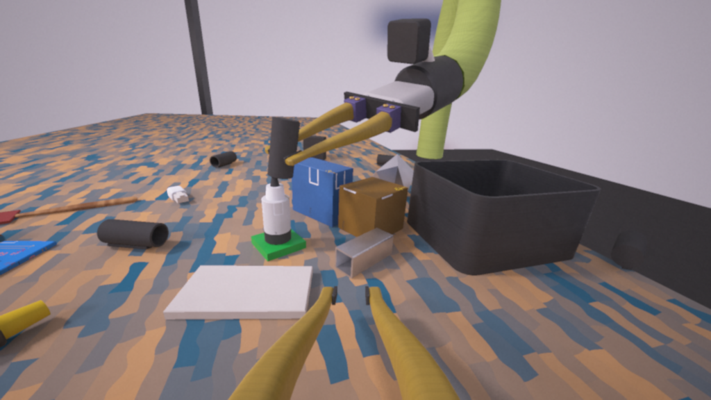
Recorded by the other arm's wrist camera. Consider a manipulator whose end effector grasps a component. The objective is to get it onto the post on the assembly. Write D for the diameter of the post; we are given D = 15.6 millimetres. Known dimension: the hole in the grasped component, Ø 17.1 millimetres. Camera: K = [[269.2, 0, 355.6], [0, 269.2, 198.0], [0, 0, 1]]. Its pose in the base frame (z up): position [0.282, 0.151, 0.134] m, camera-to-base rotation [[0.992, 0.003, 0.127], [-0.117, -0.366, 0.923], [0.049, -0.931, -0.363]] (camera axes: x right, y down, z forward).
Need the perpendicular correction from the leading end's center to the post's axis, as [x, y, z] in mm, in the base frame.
[-5.0, 0.2, 0.0]
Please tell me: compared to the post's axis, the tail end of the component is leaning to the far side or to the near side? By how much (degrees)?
Far side, 2°
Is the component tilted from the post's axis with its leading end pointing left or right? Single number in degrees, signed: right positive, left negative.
-8
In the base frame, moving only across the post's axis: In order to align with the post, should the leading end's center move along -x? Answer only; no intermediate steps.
Yes
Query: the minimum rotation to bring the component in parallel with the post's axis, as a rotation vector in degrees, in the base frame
[3, -8, 0]
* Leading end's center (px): [280, 175]
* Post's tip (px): [274, 177]
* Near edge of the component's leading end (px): [280, 179]
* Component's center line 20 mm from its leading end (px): [282, 151]
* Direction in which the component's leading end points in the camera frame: [-0.18, 0.94, 0.30]
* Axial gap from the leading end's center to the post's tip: 2 mm
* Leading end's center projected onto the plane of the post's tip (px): [280, 177]
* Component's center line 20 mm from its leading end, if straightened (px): [279, 151]
